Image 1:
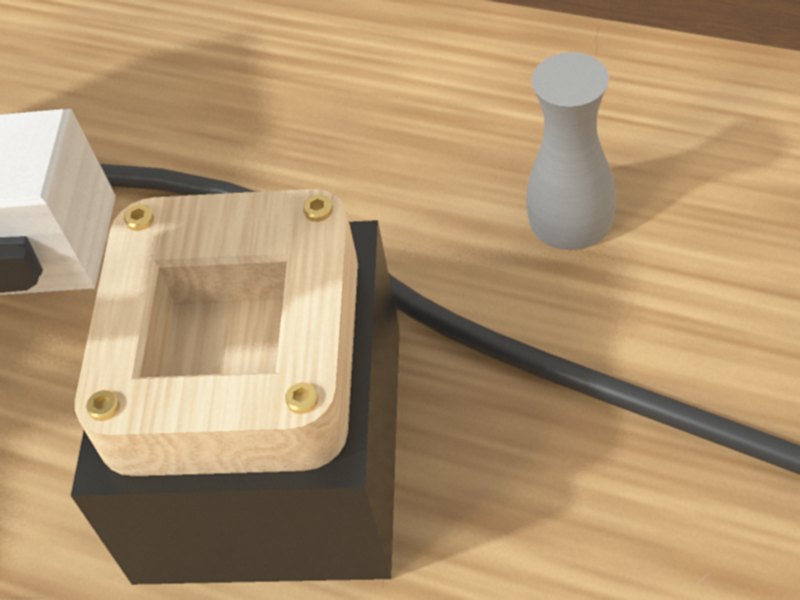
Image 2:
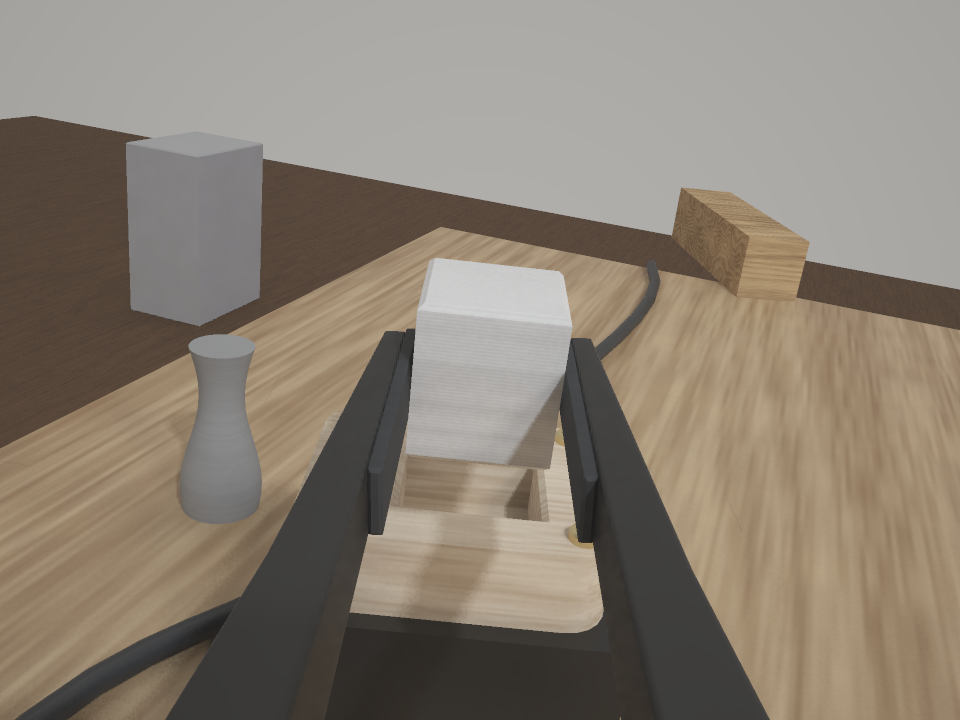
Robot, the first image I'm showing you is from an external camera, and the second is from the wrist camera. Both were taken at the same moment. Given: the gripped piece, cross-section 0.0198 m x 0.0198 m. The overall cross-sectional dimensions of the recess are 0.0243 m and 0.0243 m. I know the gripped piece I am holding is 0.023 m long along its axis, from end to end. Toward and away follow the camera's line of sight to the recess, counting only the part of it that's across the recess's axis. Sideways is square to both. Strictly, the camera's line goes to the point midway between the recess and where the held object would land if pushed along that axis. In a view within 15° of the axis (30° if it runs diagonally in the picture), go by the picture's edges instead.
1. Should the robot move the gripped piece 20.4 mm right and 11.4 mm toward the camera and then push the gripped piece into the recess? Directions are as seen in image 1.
No. Swing the gripped piece's rear end 2.1° right, pivoting on its bottom. Then make that move, and guide it straight in.
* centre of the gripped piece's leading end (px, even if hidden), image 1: (51, 248)
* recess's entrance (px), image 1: (213, 314)
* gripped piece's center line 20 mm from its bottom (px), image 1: (3, 168)
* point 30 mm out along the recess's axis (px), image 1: (170, 206)
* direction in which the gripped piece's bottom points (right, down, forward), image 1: [0.15, 0.59, 0.79]
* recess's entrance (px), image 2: (471, 475)
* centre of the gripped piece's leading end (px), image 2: (479, 431)
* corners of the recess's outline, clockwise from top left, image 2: (409, 437), (536, 450), (543, 518), (397, 503)
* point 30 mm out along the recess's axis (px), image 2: (491, 317)
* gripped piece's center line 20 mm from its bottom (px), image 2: (494, 305)
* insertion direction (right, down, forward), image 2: [-0.11, 0.92, 0.37]
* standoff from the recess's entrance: 20.3 mm
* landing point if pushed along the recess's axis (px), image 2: (464, 548)
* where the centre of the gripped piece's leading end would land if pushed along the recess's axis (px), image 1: (88, 317)
